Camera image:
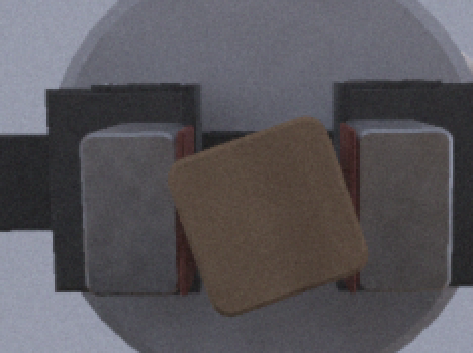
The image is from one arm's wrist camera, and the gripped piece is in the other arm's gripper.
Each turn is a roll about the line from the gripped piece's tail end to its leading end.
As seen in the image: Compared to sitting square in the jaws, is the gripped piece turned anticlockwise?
Yes
